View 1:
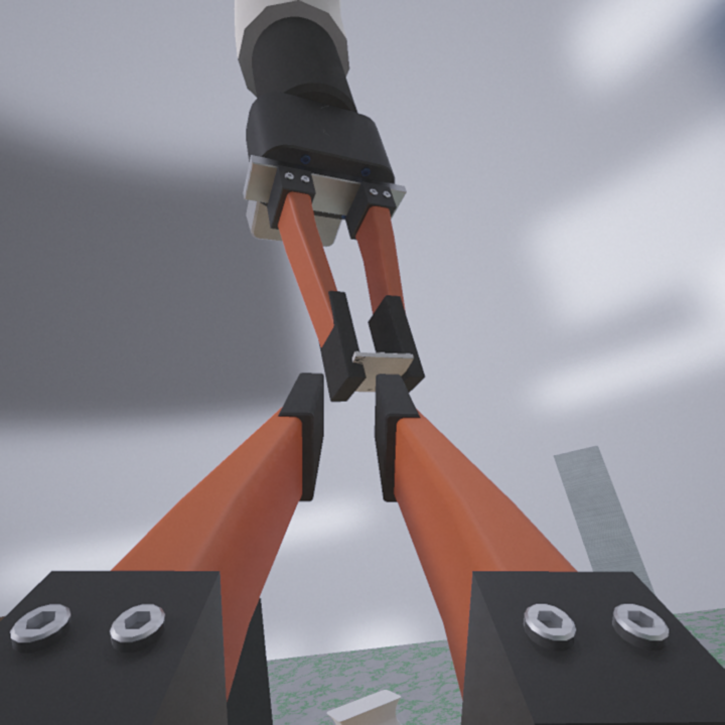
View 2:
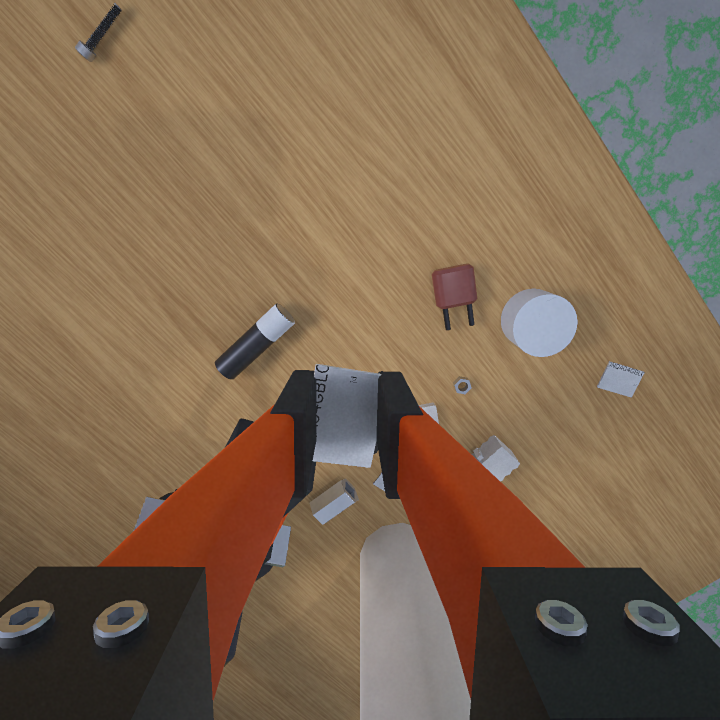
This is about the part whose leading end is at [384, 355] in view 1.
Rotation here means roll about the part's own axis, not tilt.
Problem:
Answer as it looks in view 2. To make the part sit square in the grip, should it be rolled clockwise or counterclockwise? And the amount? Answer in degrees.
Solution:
clockwise, 8°
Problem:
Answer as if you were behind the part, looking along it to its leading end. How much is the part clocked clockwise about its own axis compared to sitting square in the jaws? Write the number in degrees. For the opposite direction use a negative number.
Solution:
-8
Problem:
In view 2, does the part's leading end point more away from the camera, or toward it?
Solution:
away
